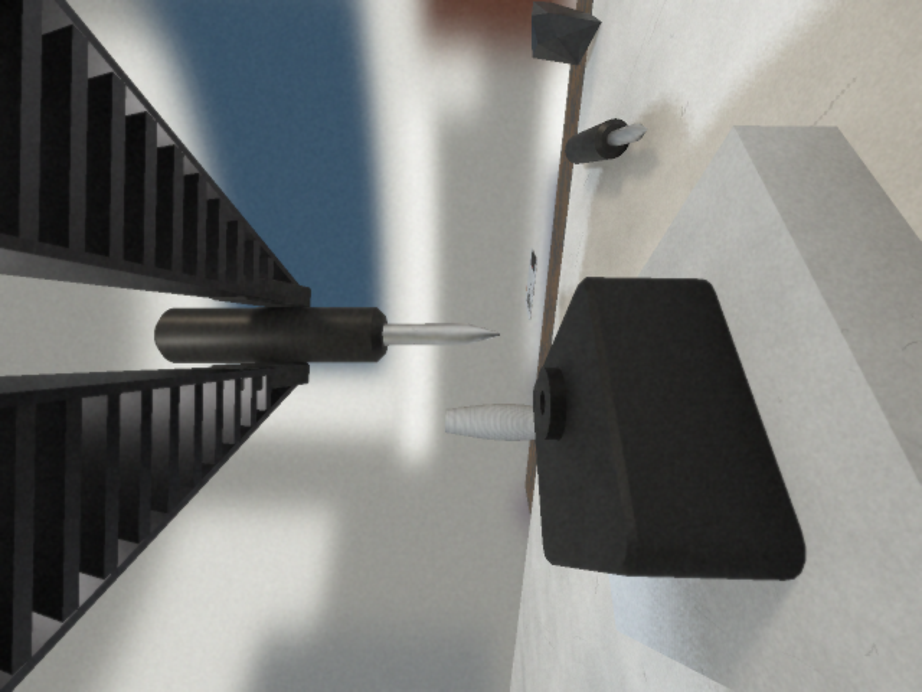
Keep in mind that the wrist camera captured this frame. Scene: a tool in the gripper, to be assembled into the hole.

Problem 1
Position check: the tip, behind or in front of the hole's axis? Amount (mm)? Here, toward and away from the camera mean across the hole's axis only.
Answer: behind, 4.0 mm
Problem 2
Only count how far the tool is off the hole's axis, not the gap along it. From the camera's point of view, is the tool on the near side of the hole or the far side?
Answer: The far side.
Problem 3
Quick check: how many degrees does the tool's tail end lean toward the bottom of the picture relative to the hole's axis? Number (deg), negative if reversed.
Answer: +1
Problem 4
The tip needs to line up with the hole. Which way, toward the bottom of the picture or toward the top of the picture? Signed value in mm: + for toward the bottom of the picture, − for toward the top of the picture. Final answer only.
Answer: +16.8
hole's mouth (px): [542, 402]
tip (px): [499, 333]
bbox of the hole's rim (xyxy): [540, 390, 545, 415]
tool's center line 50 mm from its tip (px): [302, 335]
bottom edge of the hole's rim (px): [542, 415]
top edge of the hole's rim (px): [542, 390]
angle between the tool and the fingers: 72°
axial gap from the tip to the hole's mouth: 10.2 mm
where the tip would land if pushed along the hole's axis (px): [539, 334]
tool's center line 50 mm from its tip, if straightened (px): [304, 330]
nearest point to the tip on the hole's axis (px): [500, 401]
